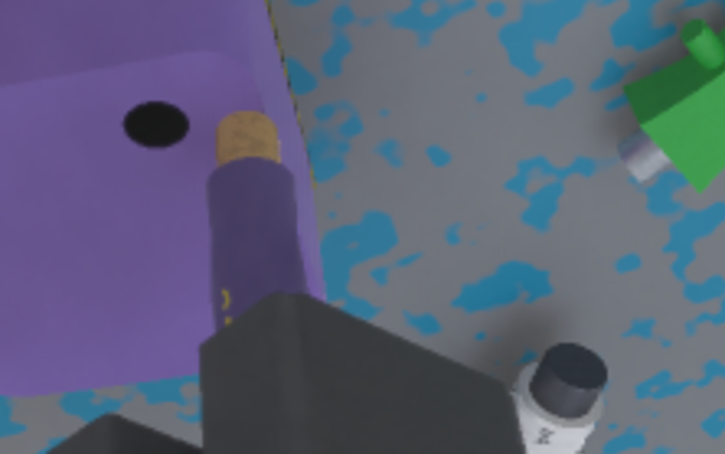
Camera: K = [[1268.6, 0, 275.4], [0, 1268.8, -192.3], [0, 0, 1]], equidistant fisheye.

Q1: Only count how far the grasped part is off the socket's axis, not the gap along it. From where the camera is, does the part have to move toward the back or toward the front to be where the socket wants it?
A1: front
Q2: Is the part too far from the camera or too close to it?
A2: Too far from the camera, by 1 mm.
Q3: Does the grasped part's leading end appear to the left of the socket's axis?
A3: No
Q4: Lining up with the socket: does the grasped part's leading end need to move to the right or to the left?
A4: Left
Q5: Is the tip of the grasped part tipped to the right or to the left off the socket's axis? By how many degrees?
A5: 0 deg
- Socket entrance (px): (156, 125)
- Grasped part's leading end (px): (246, 131)
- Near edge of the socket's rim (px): (154, 101)
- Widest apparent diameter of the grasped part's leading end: 62 px
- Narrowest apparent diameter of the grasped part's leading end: 44 px
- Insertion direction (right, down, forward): [-0.07, -0.49, 0.87]
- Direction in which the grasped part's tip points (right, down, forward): [-0.07, -0.50, 0.86]
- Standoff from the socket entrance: 0 mm
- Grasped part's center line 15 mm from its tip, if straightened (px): (254, 247)
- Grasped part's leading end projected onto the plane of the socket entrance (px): (245, 130)
